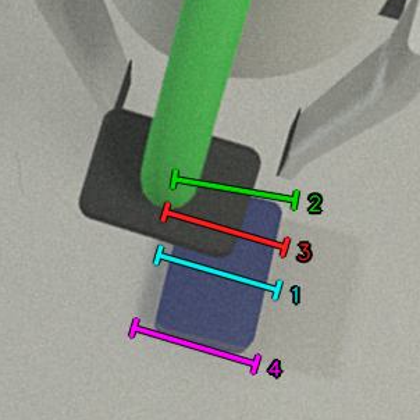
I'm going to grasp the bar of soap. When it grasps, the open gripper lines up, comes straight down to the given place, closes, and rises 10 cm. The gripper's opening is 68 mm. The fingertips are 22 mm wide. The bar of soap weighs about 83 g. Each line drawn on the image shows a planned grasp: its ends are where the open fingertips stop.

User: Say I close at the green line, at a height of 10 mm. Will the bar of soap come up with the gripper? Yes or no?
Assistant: No
